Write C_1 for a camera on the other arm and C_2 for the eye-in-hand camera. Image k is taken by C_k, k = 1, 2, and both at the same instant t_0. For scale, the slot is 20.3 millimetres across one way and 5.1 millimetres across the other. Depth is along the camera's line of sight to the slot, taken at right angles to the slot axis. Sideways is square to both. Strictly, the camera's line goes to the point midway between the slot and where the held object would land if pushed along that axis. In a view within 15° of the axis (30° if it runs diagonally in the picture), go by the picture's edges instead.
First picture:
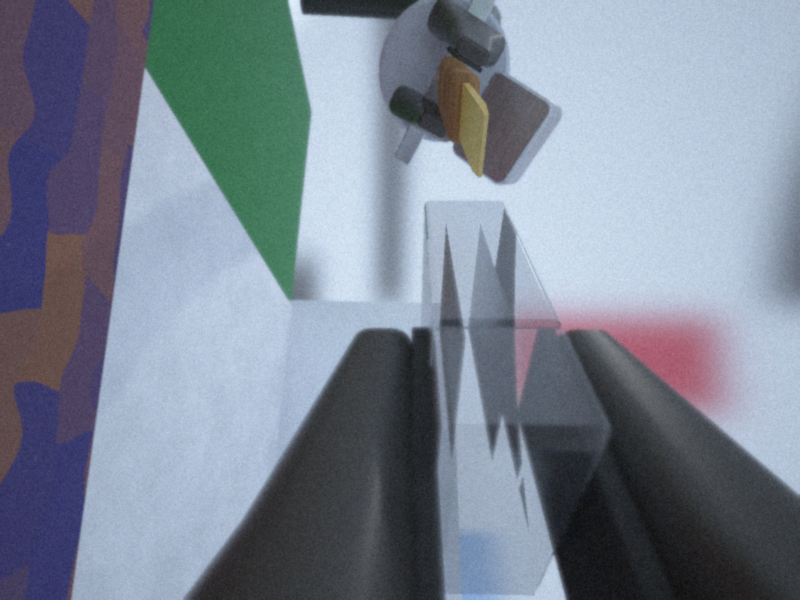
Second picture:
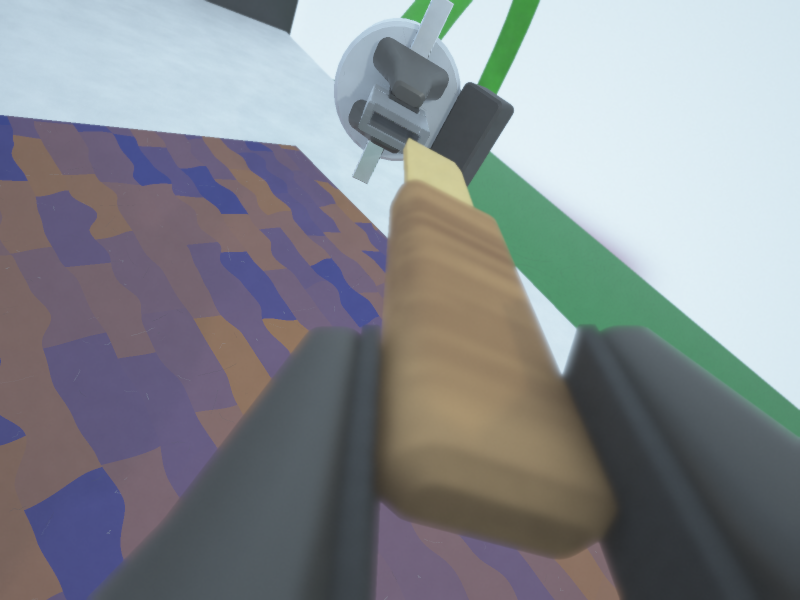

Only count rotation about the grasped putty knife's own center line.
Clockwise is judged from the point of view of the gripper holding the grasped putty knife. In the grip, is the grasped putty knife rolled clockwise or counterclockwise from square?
Clockwise

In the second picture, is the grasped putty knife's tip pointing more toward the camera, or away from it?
Away

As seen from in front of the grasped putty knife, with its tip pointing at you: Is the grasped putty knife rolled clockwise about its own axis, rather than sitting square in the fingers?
No
